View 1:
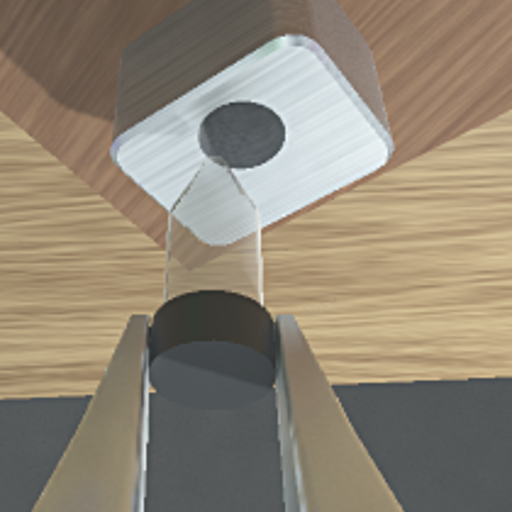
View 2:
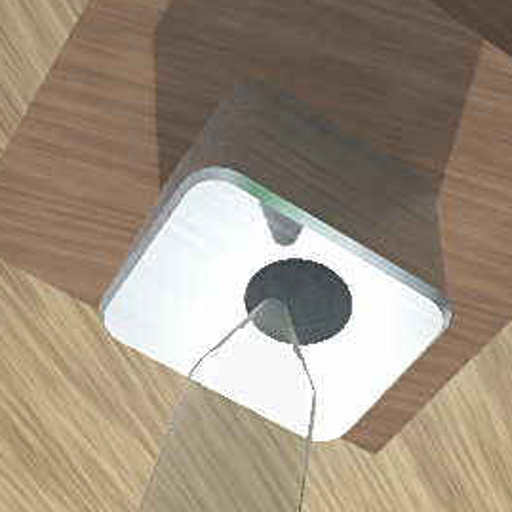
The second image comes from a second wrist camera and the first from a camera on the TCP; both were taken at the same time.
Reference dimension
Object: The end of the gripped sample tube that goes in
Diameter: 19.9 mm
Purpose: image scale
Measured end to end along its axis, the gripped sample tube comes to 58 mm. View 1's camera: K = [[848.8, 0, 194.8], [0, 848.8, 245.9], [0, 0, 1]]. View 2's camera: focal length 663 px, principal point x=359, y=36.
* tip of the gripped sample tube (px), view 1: x=214, y=163
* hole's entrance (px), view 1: x=241, y=136
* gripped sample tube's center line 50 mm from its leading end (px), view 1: x=212, y=342
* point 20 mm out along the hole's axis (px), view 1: x=245, y=195
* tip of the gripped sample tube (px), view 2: x=273, y=310
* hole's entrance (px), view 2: x=298, y=303
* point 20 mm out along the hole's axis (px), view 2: x=283, y=393
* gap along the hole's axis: 8.0 mm
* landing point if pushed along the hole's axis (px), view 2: x=279, y=278
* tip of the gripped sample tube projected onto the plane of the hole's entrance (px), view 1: x=214, y=140

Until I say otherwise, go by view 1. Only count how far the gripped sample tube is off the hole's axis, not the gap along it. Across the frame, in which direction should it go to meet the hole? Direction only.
right

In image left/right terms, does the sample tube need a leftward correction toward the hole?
No

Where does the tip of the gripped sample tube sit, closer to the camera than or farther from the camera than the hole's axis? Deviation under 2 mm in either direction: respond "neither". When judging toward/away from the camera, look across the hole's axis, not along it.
neither

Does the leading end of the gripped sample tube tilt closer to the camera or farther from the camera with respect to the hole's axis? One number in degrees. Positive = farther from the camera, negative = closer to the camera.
-1

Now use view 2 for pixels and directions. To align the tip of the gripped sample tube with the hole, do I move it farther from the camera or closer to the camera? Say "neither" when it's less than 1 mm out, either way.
farther

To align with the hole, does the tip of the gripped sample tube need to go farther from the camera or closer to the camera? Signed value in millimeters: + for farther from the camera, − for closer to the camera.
5.0

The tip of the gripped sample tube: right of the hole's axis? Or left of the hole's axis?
left

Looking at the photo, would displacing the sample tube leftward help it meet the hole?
No
